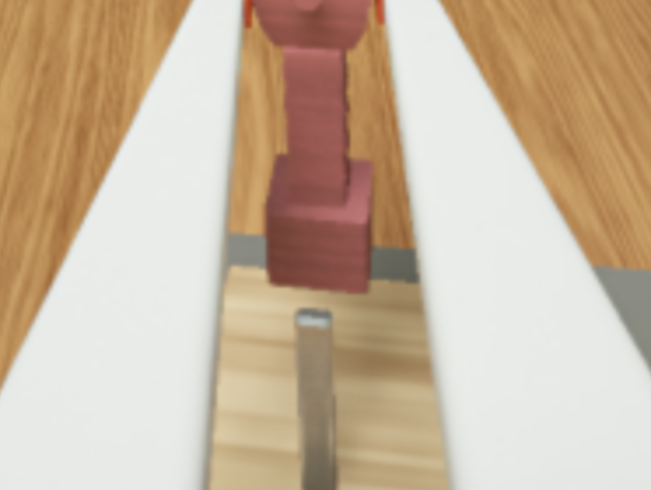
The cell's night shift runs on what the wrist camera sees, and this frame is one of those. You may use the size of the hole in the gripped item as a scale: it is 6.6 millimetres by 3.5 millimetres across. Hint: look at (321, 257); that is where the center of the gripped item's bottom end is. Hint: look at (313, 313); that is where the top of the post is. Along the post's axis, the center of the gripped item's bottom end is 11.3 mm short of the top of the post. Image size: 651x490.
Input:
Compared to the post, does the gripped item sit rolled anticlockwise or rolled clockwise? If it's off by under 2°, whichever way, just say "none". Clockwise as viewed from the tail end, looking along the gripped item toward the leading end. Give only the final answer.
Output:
none
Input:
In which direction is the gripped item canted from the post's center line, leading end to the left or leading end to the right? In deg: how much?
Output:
0°
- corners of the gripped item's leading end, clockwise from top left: (278, 220), (373, 229), (368, 296), (266, 286)
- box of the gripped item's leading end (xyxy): [266, 220, 373, 296]
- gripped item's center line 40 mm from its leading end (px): (315, 37)
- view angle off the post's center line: 40°
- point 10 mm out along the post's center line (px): (312, 263)
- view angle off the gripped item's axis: 43°
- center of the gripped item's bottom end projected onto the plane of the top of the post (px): (323, 313)
